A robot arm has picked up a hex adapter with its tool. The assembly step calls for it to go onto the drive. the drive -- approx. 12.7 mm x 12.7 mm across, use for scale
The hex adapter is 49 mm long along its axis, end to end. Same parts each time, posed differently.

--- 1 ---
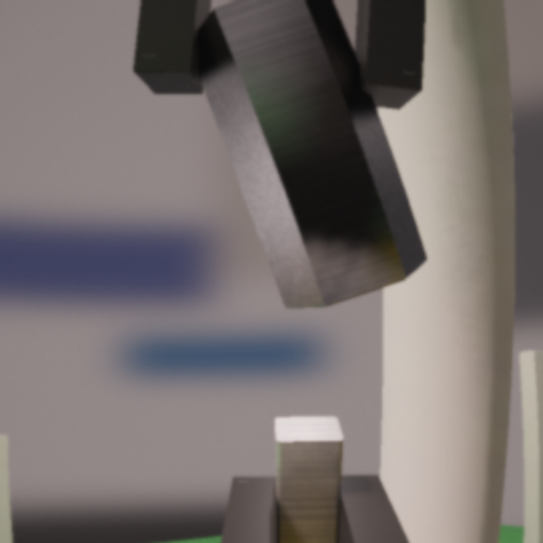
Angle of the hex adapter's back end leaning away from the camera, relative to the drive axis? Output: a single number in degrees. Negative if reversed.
-2

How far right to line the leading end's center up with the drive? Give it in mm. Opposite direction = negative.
-8.5

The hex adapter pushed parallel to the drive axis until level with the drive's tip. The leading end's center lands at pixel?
(352, 445)

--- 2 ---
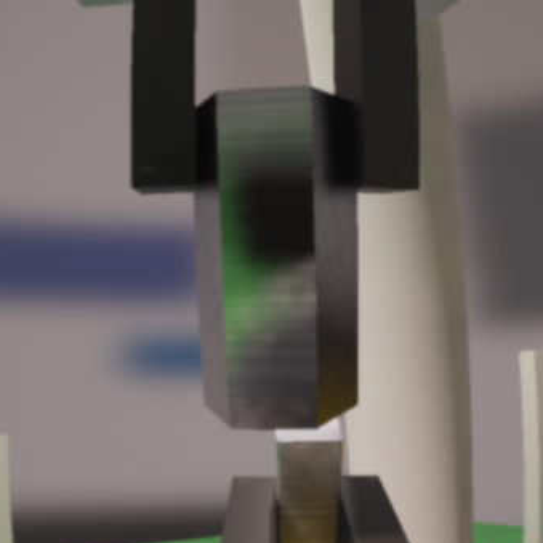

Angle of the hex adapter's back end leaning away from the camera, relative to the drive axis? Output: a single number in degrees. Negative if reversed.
1

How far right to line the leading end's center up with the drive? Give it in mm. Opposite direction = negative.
5.0

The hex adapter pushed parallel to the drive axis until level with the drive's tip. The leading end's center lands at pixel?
(280, 458)

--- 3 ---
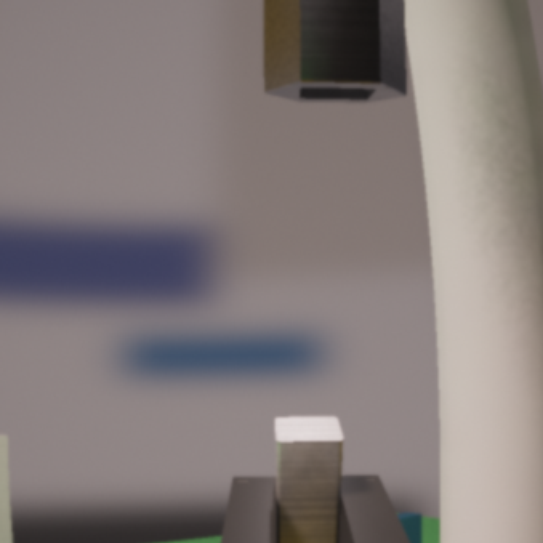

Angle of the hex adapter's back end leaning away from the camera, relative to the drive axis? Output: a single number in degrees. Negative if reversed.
-4

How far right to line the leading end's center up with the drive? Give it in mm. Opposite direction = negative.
-4.9

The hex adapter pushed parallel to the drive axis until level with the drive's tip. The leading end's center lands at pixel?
(332, 429)

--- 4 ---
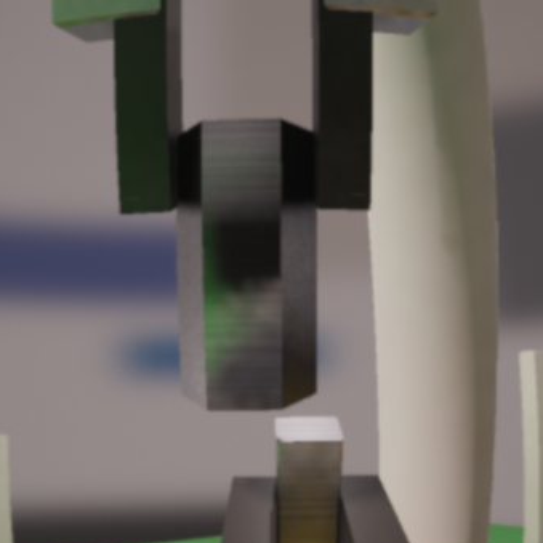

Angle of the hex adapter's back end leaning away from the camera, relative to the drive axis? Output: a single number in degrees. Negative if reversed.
4

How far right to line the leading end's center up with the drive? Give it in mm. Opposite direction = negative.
11.5

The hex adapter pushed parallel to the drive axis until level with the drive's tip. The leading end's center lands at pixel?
(249, 431)

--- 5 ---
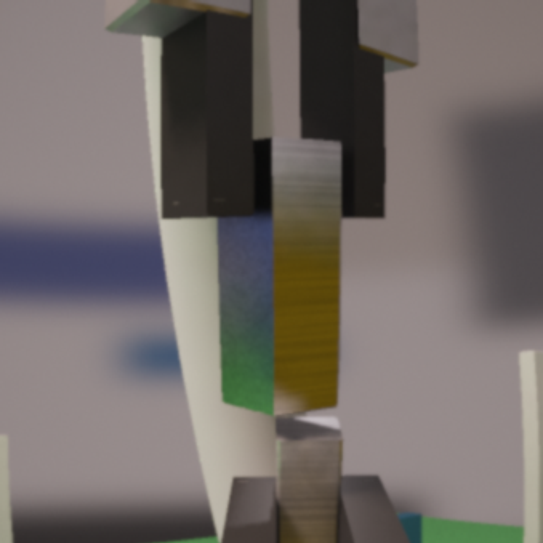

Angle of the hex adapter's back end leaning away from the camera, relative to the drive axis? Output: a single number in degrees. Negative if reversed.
0

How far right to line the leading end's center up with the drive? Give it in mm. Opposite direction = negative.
5.1

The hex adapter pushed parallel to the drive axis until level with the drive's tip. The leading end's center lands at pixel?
(283, 419)

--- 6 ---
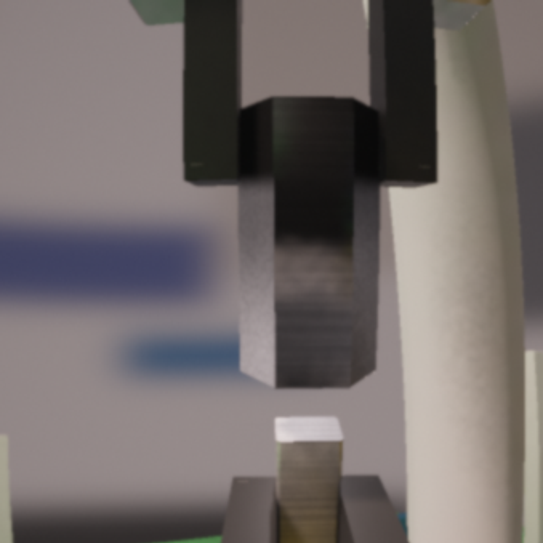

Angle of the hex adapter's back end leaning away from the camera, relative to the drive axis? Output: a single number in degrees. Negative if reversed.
0

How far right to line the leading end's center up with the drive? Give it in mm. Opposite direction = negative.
0.0

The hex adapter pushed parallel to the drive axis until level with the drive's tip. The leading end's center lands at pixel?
(308, 428)

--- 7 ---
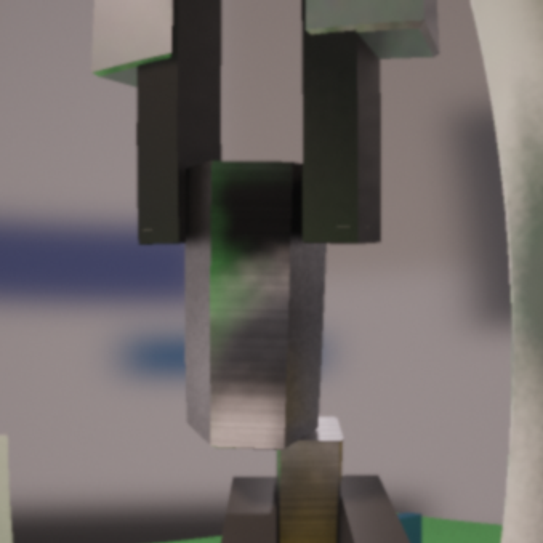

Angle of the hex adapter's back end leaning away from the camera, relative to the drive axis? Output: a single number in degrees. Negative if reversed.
0

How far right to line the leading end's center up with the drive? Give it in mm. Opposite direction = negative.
11.0

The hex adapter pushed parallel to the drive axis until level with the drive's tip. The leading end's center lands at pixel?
(252, 429)

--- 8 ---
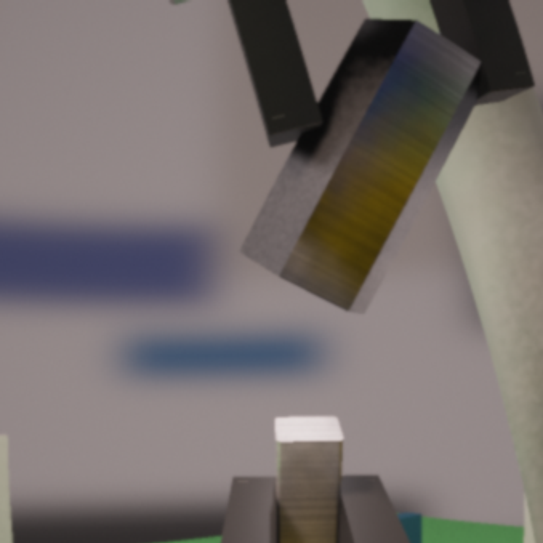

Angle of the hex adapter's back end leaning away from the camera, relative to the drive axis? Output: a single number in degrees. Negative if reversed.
2

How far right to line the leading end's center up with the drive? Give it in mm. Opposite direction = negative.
1.1

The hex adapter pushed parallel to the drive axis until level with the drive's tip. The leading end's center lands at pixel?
(302, 432)
